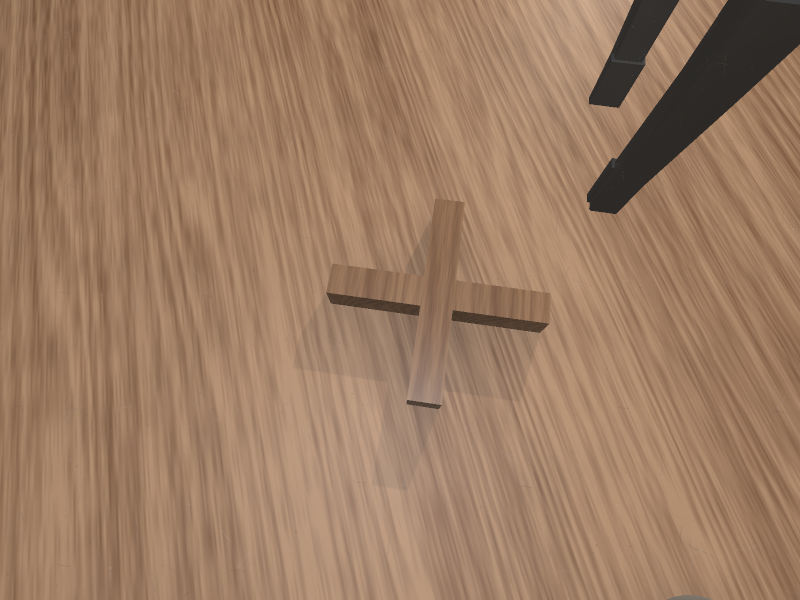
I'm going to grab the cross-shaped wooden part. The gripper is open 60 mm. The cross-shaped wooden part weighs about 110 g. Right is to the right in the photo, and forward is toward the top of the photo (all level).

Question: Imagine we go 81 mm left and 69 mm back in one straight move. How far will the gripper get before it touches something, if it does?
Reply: All the way
